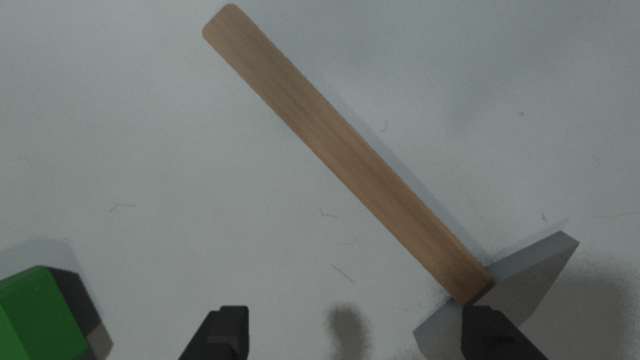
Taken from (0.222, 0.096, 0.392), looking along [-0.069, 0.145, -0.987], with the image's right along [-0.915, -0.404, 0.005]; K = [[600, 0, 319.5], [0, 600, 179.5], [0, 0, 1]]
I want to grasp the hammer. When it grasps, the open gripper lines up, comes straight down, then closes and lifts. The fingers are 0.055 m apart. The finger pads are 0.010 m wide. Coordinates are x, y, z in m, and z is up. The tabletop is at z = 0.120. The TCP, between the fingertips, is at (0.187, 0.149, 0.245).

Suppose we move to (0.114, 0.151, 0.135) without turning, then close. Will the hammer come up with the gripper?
Yes
